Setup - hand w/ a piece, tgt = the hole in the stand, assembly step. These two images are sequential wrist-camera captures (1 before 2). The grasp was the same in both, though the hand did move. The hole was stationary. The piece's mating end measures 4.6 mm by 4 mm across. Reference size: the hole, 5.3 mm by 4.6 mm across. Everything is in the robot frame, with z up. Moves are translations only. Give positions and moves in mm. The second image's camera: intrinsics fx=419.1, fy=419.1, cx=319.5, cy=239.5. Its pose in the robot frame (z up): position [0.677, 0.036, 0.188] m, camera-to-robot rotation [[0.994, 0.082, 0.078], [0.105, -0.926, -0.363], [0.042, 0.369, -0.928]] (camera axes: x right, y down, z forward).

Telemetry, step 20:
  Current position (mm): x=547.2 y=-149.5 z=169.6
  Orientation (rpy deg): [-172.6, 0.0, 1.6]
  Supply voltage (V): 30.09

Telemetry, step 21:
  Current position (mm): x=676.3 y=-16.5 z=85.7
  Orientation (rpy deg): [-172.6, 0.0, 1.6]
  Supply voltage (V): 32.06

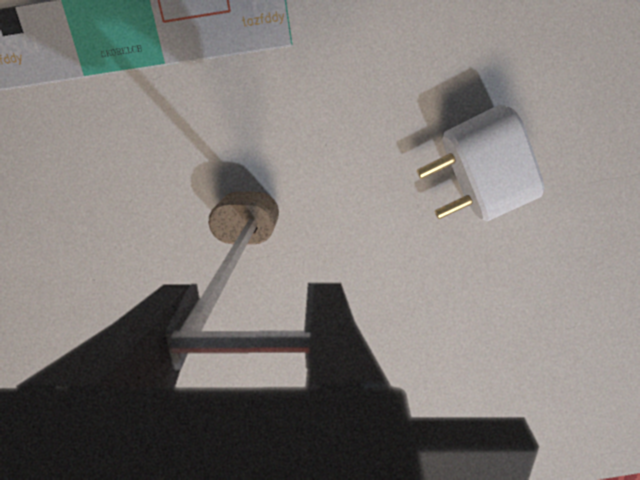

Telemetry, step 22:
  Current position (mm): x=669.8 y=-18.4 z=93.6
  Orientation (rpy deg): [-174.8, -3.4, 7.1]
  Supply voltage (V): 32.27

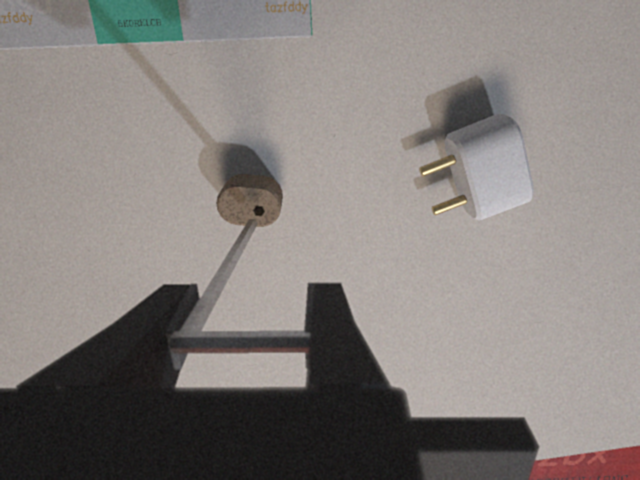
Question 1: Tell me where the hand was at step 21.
x=676.3 y=-16.5 z=85.7
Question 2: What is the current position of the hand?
x=669.8 y=-18.4 z=93.6
